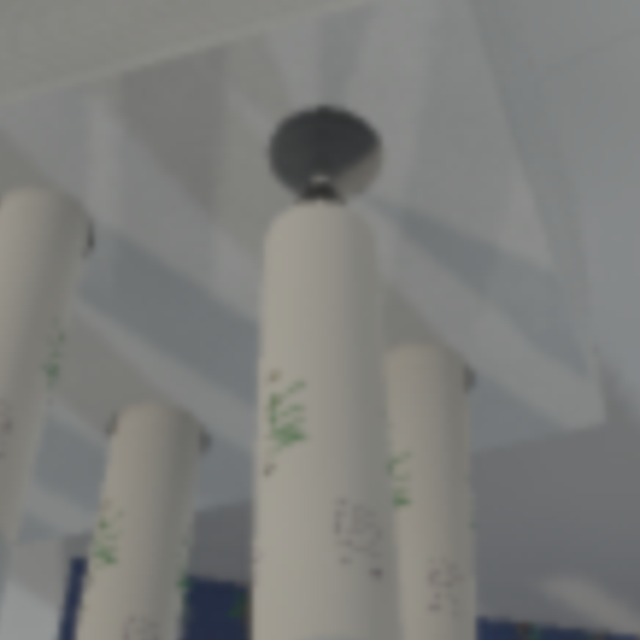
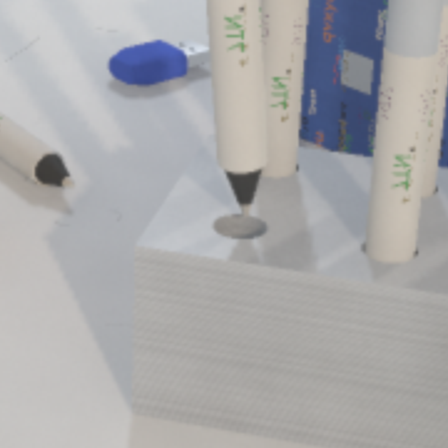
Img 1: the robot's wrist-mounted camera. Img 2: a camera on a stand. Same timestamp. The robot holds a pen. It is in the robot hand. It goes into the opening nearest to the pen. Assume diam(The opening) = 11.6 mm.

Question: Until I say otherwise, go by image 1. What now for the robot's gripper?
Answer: Tilt the pen's rear end 2.7° left and 6.1° to the far side, pivoting on its leading end. Move the pen 1.4 mm to the near side. Then push it straight in.
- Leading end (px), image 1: (320, 179)
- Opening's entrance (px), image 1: (325, 155)
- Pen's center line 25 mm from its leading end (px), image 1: (321, 325)
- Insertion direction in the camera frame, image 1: [-0.03, -0.59, 0.81]
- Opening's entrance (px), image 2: (240, 226)
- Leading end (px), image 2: (246, 215)
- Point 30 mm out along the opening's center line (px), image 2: (247, 92)
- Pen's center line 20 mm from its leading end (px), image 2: (240, 129)
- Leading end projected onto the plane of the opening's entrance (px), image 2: (245, 225)
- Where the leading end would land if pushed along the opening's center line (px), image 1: (321, 166)
